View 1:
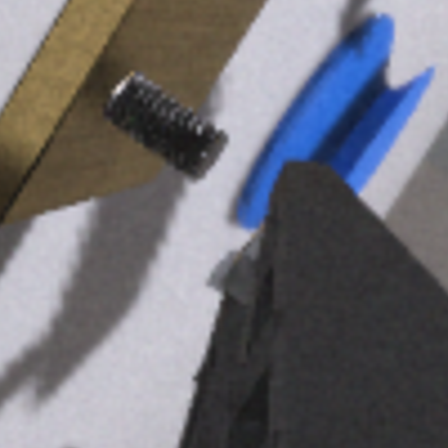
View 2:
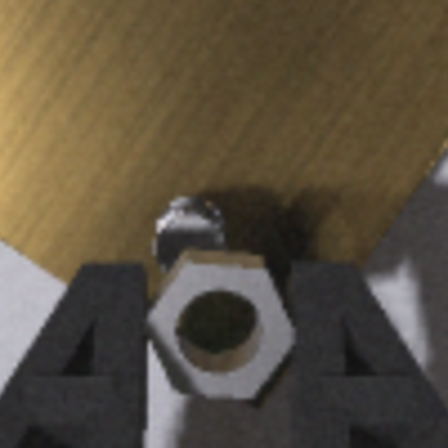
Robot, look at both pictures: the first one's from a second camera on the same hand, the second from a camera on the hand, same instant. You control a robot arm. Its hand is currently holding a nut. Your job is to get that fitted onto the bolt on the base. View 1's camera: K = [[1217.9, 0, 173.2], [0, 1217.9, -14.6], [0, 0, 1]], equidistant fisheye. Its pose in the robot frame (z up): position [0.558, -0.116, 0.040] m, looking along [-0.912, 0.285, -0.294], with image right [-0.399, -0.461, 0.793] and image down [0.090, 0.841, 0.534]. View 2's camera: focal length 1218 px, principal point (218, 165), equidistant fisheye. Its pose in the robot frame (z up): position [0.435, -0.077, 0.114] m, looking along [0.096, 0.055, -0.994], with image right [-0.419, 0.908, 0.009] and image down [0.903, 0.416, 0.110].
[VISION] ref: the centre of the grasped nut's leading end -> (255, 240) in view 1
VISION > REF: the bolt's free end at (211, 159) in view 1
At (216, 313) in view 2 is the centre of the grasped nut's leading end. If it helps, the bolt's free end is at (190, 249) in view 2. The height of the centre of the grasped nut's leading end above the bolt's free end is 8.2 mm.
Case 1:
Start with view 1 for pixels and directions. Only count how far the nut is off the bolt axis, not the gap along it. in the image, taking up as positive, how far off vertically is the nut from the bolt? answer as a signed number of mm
-4 mm

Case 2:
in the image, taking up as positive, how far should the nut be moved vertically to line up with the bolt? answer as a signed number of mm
+4 mm

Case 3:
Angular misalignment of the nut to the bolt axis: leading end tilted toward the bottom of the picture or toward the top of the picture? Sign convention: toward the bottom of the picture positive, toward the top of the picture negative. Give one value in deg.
-3

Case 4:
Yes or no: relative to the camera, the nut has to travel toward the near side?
No
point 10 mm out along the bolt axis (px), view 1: (296, 218)
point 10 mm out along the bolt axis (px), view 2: (188, 274)
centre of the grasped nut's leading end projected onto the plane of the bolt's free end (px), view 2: (215, 290)
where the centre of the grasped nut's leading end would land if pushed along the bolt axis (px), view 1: (186, 191)

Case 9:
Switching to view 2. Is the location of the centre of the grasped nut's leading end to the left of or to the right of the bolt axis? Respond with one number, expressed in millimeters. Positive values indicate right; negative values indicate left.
2

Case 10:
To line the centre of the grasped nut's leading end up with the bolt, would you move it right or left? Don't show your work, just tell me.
left

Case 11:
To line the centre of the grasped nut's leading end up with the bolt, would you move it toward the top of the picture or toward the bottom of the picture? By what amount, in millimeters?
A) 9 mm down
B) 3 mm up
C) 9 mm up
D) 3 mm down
B
